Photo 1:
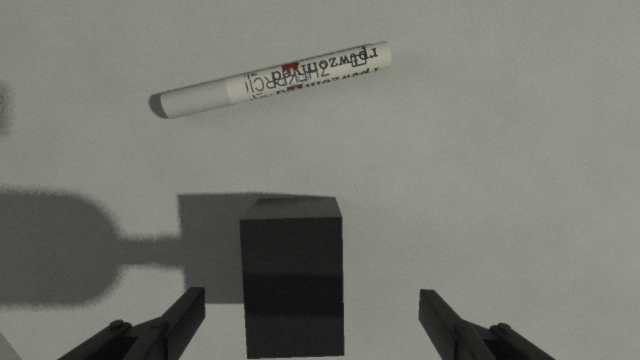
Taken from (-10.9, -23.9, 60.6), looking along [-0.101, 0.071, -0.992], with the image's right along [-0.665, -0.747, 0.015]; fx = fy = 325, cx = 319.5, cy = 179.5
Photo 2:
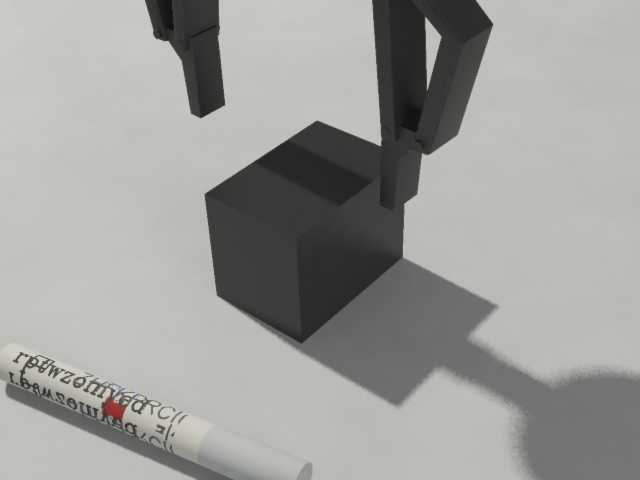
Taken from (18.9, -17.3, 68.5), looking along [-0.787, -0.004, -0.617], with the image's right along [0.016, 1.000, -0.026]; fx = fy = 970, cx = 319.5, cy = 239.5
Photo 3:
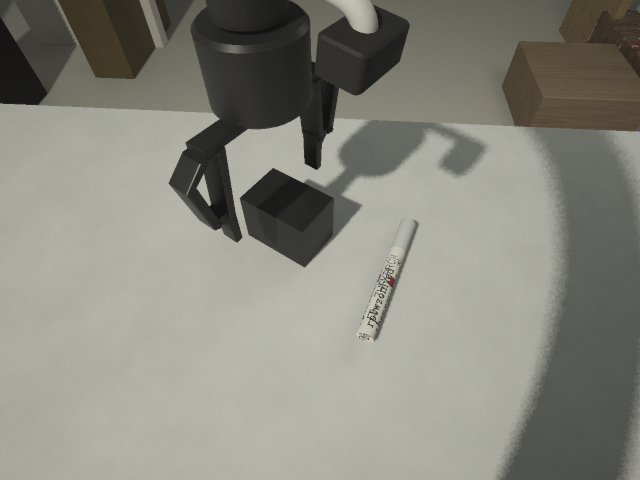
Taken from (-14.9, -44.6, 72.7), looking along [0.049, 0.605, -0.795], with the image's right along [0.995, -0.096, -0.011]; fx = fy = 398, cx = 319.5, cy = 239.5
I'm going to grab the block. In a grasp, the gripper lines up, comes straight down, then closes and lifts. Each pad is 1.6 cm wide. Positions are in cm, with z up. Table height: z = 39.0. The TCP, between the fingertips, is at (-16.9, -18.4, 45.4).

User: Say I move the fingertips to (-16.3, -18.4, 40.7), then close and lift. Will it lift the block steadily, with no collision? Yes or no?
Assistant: Yes

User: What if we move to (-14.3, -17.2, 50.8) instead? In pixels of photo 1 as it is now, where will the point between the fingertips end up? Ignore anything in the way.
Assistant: (231, 354)

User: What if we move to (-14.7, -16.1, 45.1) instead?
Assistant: (250, 300)

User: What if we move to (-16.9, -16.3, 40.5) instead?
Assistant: (288, 286)

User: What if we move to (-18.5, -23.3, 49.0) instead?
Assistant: (436, 299)

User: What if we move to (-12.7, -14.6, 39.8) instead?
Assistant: (228, 253)
